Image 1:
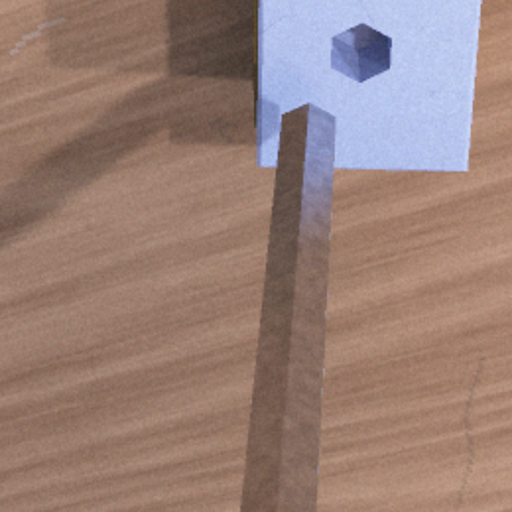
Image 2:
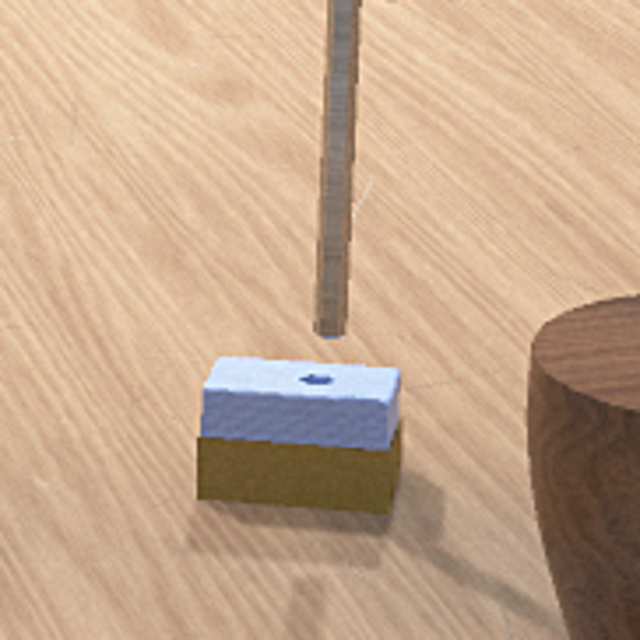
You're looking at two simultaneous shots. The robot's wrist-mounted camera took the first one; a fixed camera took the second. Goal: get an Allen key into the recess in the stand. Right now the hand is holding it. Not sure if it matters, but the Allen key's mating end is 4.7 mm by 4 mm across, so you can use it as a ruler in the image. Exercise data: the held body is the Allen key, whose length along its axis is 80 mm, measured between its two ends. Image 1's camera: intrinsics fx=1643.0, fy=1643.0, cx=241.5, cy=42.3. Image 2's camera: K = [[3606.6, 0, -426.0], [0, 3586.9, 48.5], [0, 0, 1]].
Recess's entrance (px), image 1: (361, 53)
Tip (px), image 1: (308, 126)
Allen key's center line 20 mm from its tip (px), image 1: (296, 292)
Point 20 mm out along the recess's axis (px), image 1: (369, 192)
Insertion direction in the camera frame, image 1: [0.04, -0.47, 0.88]
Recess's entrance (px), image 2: (317, 379)
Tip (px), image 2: (329, 335)
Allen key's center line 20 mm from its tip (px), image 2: (335, 201)
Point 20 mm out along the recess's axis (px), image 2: (320, 246)
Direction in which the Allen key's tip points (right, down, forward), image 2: [0.01, 0.97, 0.24]
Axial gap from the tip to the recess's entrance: 8 mm
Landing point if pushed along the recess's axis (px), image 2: (328, 388)
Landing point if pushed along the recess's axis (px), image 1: (308, 75)
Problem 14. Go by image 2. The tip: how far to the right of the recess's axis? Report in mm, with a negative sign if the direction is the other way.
2
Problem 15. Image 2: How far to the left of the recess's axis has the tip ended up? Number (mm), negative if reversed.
-2
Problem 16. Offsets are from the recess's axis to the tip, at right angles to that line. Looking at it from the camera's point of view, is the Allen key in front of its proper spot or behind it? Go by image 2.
front
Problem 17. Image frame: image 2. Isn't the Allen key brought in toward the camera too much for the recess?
Yes
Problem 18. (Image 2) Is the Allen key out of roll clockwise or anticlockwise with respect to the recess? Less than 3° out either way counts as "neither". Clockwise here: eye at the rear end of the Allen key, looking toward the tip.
neither
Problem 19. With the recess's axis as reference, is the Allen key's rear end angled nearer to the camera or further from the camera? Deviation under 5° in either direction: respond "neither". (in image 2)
neither
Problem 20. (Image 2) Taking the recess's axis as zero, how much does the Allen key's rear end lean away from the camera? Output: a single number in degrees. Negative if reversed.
-2
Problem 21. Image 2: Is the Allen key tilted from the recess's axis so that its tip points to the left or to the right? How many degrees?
Left, 1°
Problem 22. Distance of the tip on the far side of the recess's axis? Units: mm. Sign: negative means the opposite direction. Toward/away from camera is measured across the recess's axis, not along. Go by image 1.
2
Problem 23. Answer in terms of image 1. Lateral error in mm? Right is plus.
-4 mm
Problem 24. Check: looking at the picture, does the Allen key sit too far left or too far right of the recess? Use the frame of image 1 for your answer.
Too far left
